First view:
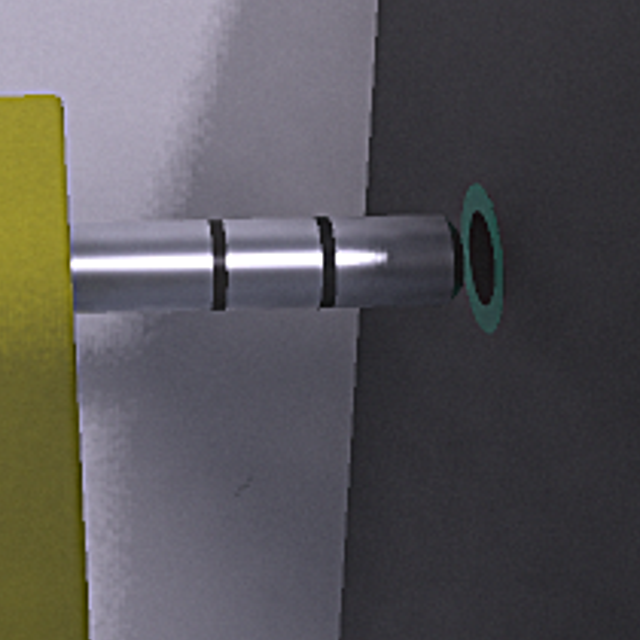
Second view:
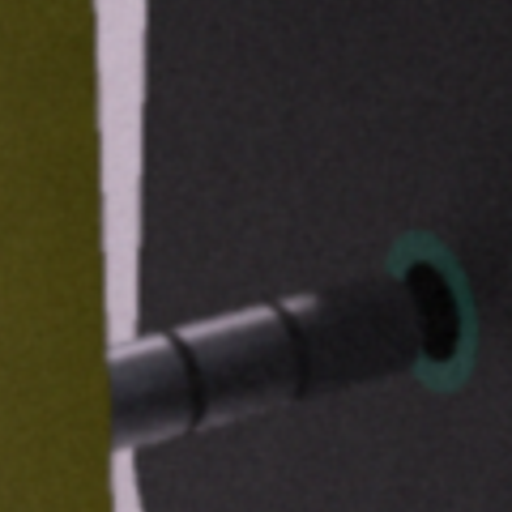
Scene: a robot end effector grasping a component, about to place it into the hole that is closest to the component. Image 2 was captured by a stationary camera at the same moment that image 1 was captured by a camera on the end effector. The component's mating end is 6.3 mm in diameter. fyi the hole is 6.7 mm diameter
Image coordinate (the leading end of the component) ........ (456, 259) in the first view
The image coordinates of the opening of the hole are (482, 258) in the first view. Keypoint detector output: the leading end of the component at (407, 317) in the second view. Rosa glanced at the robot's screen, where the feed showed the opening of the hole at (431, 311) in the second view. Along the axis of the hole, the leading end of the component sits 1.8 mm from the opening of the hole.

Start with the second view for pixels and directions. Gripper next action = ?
It's lined up and straight, so guide it straight in.
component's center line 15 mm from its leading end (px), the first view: (244, 264)
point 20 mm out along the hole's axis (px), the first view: (199, 274)
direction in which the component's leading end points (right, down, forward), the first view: [1.00, -0.02, 0.01]
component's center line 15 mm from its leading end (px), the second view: (200, 374)
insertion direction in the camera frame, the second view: [0.86, -0.24, 0.46]
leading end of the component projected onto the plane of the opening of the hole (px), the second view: (431, 311)
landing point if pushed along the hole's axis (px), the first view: (482, 258)

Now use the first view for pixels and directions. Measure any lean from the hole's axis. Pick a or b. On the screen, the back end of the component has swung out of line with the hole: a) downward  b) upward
b

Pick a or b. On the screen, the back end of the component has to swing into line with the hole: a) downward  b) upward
a
